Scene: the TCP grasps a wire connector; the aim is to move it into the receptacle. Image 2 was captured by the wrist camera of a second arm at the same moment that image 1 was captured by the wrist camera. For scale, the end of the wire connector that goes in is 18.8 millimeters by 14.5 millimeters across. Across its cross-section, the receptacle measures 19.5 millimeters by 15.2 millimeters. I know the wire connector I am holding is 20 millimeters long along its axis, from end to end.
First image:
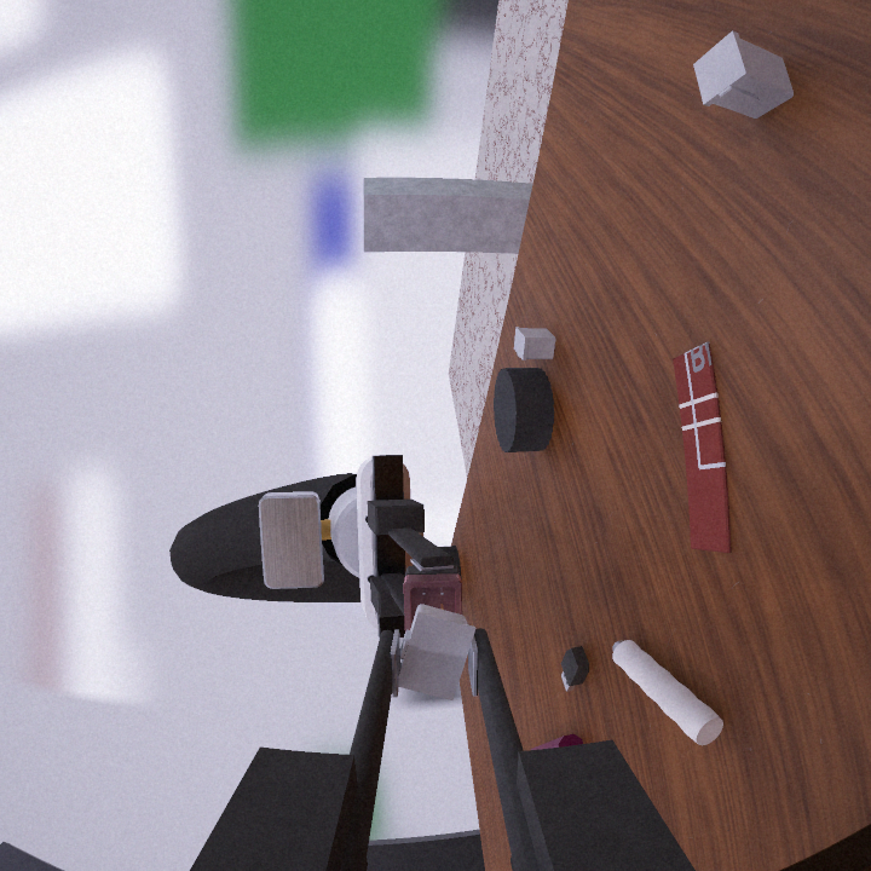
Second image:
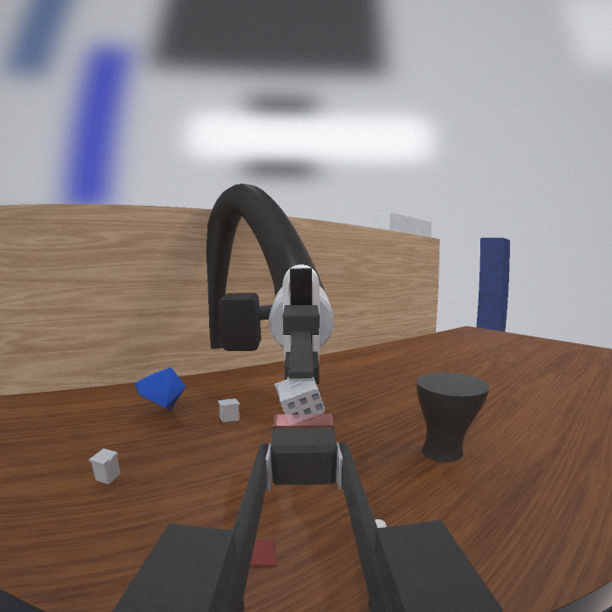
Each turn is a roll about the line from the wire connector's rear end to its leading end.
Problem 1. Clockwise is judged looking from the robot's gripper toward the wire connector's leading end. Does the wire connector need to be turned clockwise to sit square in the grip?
no
